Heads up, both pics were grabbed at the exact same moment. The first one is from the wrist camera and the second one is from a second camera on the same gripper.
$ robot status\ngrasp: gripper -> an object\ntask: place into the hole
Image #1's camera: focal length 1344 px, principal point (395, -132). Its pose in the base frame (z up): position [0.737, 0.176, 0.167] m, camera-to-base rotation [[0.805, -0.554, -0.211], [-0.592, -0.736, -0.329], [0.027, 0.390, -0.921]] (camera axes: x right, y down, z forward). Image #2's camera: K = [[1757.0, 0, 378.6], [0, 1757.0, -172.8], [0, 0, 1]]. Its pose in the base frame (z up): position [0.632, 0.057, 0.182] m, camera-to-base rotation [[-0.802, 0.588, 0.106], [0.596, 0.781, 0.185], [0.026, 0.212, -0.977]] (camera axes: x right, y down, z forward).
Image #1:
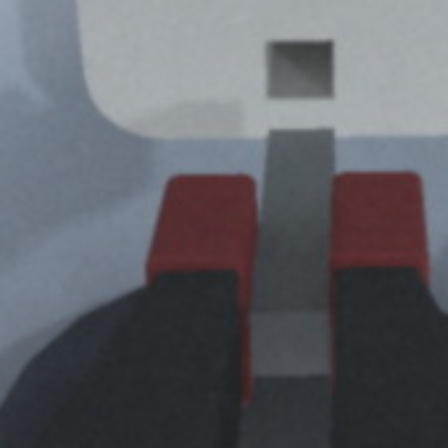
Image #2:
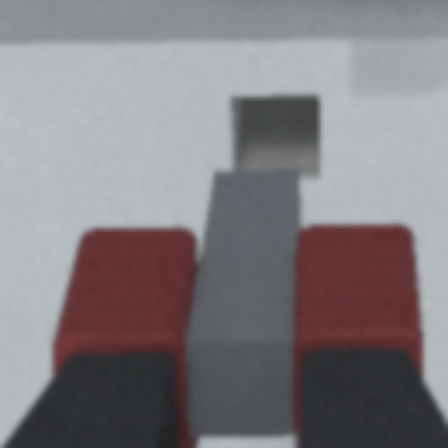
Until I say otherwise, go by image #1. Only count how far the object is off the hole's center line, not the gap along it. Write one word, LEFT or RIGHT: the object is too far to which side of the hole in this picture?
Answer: RIGHT
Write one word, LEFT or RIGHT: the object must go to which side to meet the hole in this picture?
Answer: LEFT
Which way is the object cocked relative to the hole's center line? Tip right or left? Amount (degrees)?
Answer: 0 degrees
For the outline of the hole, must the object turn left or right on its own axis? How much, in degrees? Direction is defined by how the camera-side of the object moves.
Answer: 0 degrees
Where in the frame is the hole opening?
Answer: (299, 70)
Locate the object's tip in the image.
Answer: (302, 156)
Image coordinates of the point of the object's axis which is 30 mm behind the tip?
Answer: (291, 340)
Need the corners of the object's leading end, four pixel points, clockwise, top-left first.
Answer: (268, 129), (334, 128), (335, 183), (270, 184)
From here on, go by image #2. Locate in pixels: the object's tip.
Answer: (258, 210)
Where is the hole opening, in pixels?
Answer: (276, 137)
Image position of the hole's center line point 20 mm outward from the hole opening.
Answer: (269, 225)
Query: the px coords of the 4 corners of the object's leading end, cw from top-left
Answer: (214, 170), (300, 169), (301, 249), (216, 250)
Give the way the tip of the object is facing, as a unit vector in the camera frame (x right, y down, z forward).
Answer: [-0.03, -0.21, 0.98]
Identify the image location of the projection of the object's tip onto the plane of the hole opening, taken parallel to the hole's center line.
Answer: (265, 132)
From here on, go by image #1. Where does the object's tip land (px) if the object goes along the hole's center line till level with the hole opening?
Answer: (307, 74)
